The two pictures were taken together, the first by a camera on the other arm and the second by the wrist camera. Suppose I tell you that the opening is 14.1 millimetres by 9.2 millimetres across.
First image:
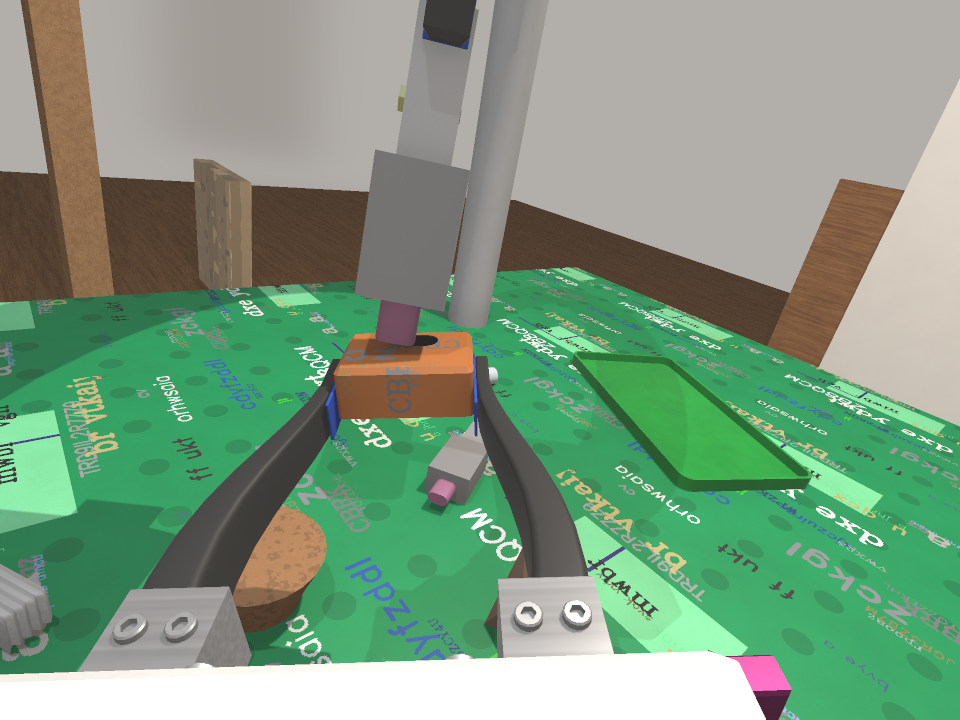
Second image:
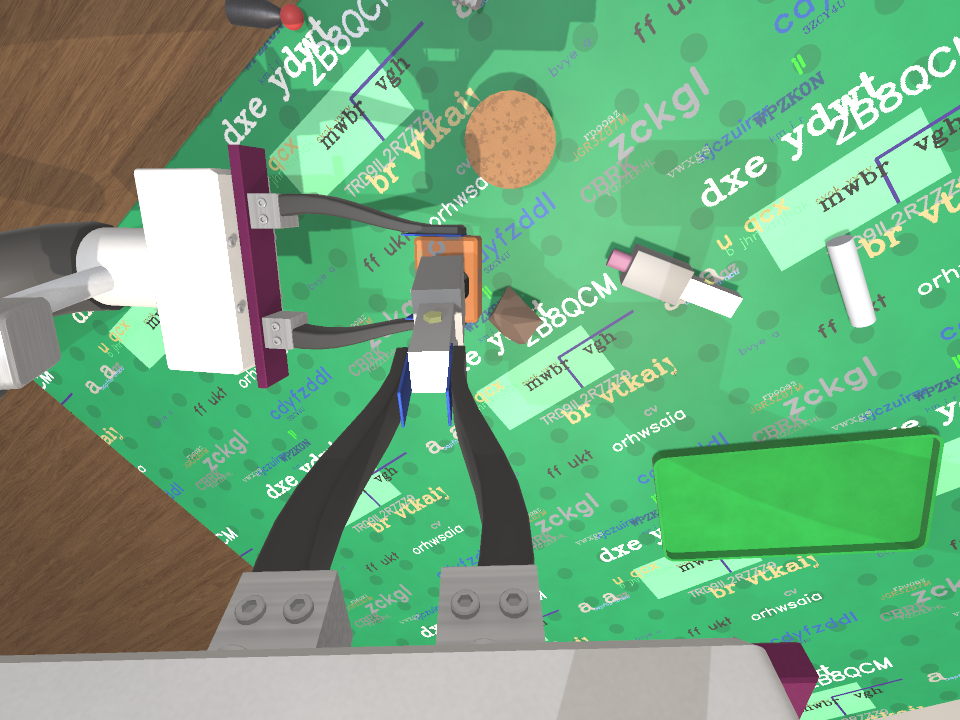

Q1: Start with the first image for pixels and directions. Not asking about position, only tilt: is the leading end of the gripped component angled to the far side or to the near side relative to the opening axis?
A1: near side
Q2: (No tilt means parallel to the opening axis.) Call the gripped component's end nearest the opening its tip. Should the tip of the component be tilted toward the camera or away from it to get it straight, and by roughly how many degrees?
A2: Away from the camera, 7°
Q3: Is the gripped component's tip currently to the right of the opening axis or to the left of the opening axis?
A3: left
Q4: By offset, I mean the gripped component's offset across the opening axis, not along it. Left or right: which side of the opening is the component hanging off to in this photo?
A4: left
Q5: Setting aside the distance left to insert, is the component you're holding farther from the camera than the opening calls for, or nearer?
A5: Nearer
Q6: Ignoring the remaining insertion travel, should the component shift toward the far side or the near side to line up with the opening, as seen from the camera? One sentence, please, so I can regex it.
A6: It should shift toward the far side.
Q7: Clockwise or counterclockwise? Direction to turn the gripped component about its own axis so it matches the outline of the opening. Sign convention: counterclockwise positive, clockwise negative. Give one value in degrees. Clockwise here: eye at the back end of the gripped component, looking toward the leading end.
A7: -1
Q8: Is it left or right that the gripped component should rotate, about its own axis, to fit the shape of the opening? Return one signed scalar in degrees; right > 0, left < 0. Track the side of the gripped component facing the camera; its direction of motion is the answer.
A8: -1
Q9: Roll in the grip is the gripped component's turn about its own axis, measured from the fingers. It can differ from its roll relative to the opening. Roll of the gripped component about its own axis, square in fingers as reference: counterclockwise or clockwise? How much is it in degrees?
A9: 0°
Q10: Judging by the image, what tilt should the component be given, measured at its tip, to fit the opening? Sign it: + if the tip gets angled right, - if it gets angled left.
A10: 13°
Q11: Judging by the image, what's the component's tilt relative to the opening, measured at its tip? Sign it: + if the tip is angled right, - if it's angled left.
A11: -13°
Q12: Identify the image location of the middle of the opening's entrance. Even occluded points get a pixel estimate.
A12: (416, 340)
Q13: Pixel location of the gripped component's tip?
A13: (394, 341)
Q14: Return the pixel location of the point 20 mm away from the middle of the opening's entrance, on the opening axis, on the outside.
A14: (412, 281)
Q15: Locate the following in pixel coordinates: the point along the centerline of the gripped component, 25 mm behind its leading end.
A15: (407, 263)
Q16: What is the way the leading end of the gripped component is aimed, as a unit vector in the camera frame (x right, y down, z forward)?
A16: [-0.20, 0.94, 0.26]
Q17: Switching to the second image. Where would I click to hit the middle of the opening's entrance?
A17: (459, 285)
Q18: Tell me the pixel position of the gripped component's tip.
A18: (445, 273)
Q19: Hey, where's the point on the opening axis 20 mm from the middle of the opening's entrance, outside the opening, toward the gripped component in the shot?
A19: (451, 292)
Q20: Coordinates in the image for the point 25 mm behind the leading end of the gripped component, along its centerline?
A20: (442, 293)
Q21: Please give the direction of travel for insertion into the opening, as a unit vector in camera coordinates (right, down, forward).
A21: [0.14, -0.29, 0.95]
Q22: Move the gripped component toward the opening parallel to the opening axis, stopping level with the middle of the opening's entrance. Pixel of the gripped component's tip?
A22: (446, 272)
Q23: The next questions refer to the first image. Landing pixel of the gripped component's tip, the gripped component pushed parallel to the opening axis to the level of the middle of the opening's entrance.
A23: (395, 348)
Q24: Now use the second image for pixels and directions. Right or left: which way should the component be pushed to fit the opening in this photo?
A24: It should be pushed to the right.
